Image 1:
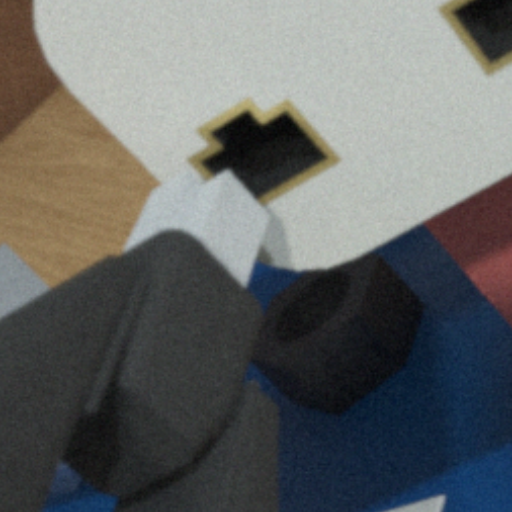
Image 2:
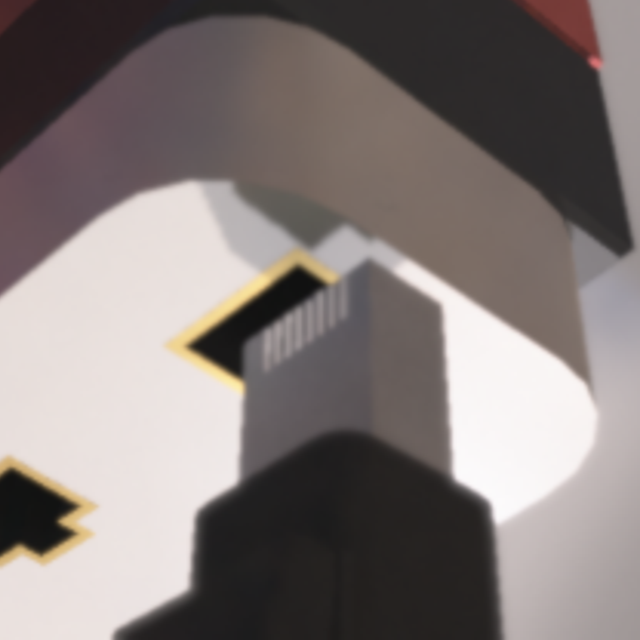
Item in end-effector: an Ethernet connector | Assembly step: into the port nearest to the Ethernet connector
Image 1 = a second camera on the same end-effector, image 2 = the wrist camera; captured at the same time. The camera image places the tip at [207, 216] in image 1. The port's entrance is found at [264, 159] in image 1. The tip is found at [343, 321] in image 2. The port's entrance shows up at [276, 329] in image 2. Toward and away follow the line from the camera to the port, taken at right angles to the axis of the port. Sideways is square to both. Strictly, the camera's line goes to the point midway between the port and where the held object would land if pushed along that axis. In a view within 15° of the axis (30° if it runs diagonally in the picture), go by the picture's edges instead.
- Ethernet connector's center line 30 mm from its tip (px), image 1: [133, 397]
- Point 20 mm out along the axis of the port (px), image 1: [228, 271]
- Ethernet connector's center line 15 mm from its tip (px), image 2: [343, 510]
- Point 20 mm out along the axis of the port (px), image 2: [261, 563]
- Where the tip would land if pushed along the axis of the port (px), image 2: [343, 274]
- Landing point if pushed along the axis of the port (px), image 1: [215, 193]
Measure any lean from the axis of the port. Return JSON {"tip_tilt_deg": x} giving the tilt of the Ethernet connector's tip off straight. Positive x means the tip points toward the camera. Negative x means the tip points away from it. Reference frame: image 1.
{"tip_tilt_deg": -2}
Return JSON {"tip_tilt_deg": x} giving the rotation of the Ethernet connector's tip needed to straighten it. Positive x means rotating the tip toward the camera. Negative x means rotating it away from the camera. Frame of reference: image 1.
{"tip_tilt_deg": 2}
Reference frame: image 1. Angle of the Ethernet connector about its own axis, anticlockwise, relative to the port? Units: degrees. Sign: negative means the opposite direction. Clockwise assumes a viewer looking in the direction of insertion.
0
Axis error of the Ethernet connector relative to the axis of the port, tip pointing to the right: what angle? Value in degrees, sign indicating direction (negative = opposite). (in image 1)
+1
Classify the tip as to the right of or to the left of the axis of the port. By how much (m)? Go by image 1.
Left, 0.0036 m
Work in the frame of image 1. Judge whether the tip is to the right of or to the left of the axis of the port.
Left
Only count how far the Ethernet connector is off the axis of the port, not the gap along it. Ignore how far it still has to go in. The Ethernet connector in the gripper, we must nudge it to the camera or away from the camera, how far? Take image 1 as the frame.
To the camera, 6.3 mm.
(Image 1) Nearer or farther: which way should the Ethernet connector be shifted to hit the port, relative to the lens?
Nearer
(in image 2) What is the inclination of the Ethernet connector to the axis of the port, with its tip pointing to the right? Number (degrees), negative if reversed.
-1
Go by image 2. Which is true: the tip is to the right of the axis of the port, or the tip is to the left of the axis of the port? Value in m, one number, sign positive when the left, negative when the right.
-0.0044
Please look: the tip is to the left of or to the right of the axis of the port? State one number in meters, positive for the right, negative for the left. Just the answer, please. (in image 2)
+0.0044
